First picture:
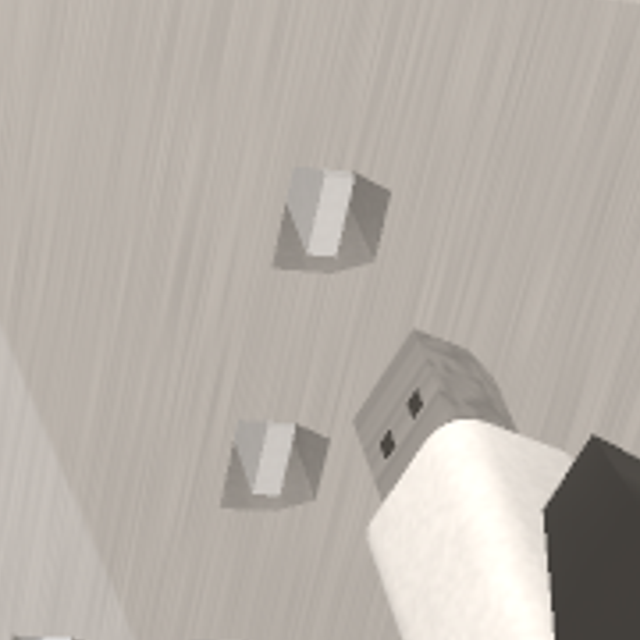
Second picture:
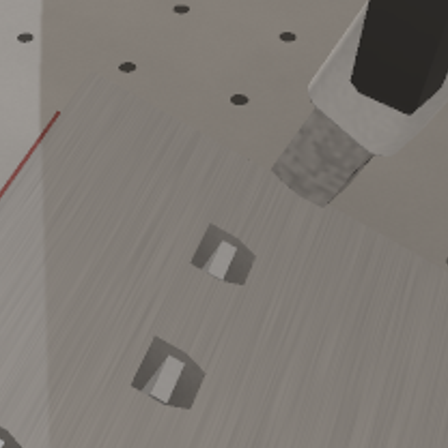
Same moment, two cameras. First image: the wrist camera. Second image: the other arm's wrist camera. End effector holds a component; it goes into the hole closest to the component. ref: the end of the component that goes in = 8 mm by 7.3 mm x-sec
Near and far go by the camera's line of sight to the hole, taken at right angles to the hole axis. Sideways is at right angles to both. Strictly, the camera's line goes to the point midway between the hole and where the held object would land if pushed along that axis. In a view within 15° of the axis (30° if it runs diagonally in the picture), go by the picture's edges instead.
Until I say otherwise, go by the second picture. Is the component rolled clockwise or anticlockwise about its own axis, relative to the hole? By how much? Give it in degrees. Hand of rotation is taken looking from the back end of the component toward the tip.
clockwise, 18°

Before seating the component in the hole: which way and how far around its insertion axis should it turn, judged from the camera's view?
counterclockwise 18°

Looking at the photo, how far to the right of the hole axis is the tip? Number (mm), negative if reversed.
+2.4

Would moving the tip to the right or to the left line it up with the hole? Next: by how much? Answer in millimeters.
left, 2.4 mm
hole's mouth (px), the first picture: [333, 222]
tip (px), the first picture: [427, 389]
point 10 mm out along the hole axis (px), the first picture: [364, 298]
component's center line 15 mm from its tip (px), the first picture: [483, 530]
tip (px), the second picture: [311, 176]
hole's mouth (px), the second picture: [225, 256]
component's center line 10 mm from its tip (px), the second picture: [356, 119]
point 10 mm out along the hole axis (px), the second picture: [259, 211]
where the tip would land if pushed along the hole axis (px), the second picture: [238, 270]
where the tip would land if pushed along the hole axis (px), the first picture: [361, 237]

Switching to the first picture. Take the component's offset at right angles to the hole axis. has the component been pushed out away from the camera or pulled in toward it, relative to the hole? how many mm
pushed out away from the camera, 2.0 mm

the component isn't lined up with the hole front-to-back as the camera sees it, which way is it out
back, away from the camera

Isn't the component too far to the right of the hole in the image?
Yes

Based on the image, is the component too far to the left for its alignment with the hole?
No
